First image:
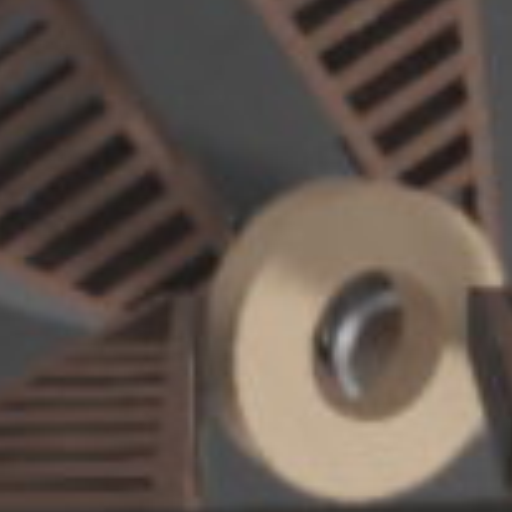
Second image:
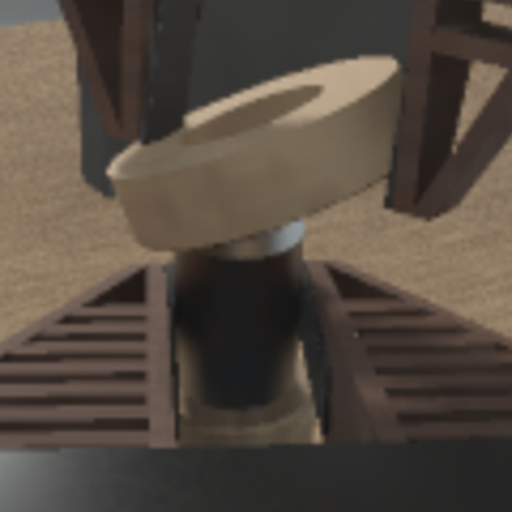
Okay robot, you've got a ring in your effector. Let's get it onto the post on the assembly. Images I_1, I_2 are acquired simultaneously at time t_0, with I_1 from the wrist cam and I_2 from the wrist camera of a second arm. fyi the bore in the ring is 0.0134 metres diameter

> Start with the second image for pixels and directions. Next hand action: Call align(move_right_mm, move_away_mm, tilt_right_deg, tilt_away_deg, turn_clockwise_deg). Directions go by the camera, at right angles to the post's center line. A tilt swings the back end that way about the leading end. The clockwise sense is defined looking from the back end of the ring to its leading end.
align(-3.6, 7.0, 22, -13, 0)
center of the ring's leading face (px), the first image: (338, 329)
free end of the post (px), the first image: (402, 358)
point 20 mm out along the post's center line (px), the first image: (429, 418)
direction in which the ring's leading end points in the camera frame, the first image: [-0.45, -0.20, 0.87]
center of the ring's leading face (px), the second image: (279, 186)
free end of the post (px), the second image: (238, 215)
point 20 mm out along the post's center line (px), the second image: (242, 17)
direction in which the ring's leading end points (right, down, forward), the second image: [0.37, 0.88, 0.29]
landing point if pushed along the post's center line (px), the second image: (276, 253)
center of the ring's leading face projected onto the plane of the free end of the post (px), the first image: (333, 312)
